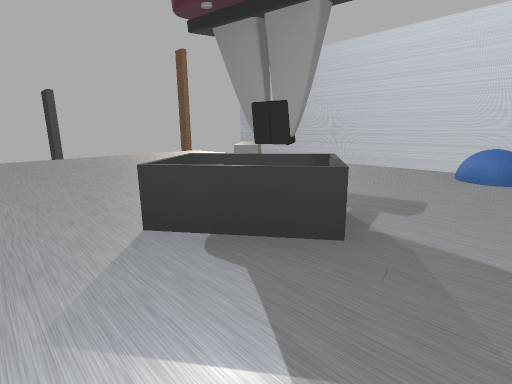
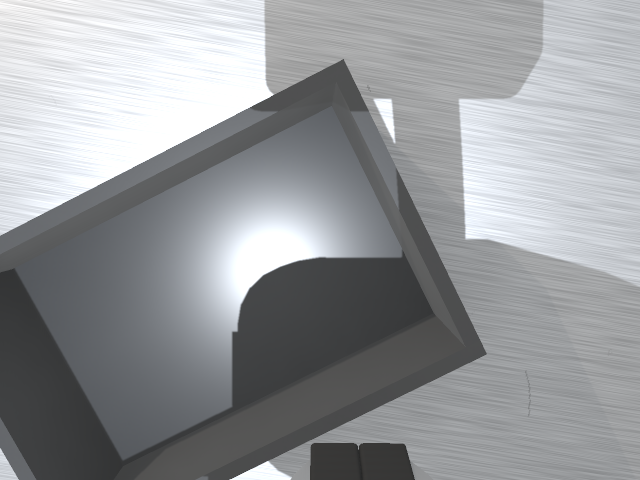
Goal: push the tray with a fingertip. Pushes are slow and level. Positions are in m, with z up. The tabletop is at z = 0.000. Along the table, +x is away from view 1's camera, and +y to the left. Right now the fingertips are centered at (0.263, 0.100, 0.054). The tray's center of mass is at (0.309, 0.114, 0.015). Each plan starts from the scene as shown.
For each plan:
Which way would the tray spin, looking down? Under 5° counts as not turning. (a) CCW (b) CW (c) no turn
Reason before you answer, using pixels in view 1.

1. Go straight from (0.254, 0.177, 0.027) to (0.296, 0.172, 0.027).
Center of mass: (250, 194)
Path: (127, 197) to (162, 182)
Looking along the push, its line passes 0.055 m left of the center of mass.
Pushing on the left turns it clockwise.
Answer: b

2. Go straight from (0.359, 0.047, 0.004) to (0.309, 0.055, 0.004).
Center of mass: (250, 194)
Path: (328, 193) to (333, 208)
Looking along the push, its line passes 0.059 m left of the center of mass.
Pushing on the left turns it clockwise.
Answer: b

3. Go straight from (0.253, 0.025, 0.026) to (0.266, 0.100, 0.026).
Center of mass: (250, 194)
Path: (421, 196) to (274, 192)
Looking along the push, its line passes 0.040 m left of the center of mass.
Pushing on the left turns it clockwise.
Answer: b
